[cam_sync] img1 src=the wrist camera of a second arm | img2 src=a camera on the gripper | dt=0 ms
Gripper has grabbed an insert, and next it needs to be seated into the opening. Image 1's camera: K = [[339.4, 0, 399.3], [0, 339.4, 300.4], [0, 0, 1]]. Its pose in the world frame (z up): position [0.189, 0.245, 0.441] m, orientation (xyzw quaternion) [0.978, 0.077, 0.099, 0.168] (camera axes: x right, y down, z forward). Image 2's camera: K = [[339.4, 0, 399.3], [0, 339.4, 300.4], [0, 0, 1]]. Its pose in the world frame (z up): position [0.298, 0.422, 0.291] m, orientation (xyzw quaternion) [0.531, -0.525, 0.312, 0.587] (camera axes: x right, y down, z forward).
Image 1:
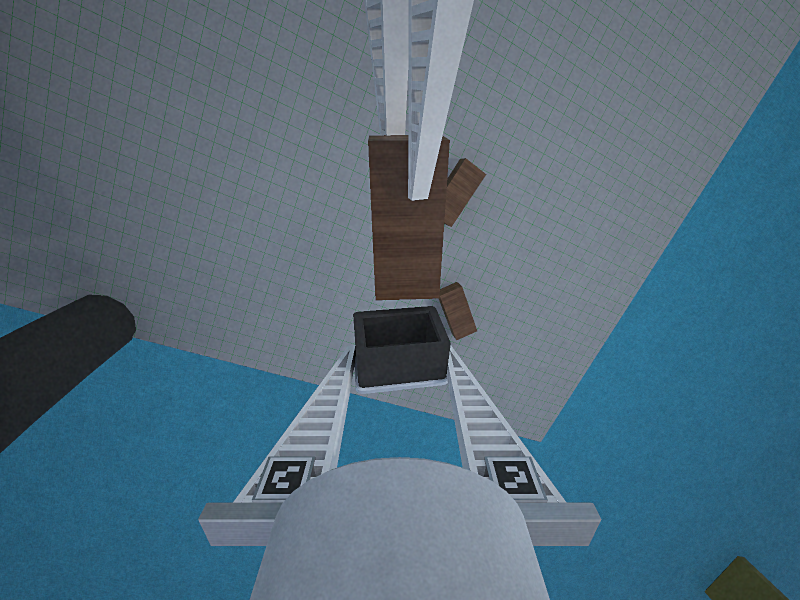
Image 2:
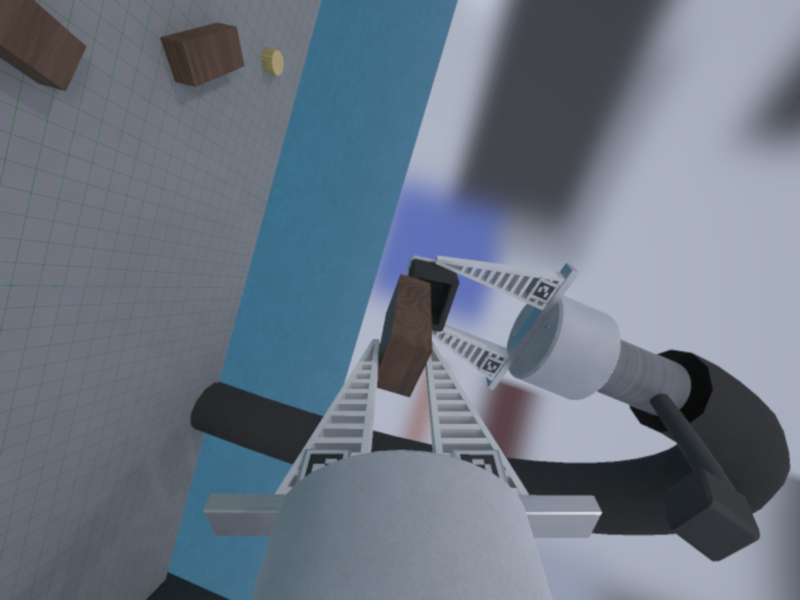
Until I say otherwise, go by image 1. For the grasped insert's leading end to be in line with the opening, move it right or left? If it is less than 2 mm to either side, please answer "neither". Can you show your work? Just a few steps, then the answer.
Tip at (406, 289), opening at (399, 328)
Gap along the axis ≈ 11.9 mm
Pushed straight in, it lands at (405, 307)
Its miss has a component of 5.5 px right
Scale that way ≈ 1.84 px/mm
Offset = 5.5 / 1.84 = 3.0 mm
So: left

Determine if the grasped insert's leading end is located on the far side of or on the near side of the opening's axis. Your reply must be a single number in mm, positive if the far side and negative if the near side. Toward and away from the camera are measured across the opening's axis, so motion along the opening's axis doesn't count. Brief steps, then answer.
Image 1: tip at (406, 289), opening at (399, 328)
Image 2: tip at (407, 298), opening at (428, 303)
Let g be the gap along the axis, d the offset away from image 1's camera, and s the offset to the right in image 1
s ≈ 3.0 mm
In image 1 it looks 21.1 mm out along the axis: 0.78 g + 0.63 d - 0.01 s = 21.1
In image 2 it looks -5.0 mm out along the axis: 0.5 g - 0.46 d - 0.73 s = -5.0
Solving: g = 11.8 mm, d = 18.9 mm
So: 18.9

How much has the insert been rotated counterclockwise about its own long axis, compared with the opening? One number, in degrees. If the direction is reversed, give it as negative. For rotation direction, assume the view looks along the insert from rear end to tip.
-6

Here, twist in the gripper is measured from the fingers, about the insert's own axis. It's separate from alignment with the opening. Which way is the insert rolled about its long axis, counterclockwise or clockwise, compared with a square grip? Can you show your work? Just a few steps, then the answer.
Across its tip, its midline runs from (375, 290) to (436, 288)
Square in the fingers, that would run from (377, 295) to (433, 284)
So it's rolled about 19° clockwise
So: clockwise

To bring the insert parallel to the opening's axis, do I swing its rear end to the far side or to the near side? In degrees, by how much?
near side, 3 degrees

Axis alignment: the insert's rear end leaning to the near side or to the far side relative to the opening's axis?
far side
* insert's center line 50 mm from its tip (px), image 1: (406, 196)
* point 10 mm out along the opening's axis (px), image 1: (399, 312)
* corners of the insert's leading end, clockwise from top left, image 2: (400, 273), (430, 283), (413, 321), (385, 313)
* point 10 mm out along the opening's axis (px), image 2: (429, 309)
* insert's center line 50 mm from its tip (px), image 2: (403, 340)
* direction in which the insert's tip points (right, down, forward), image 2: [0.06, -0.49, 0.87]
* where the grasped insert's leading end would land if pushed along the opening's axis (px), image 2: (407, 290)

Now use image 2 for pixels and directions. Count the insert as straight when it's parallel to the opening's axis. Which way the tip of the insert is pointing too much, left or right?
It points too much to the right.

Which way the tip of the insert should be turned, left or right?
It should be turned to the left.
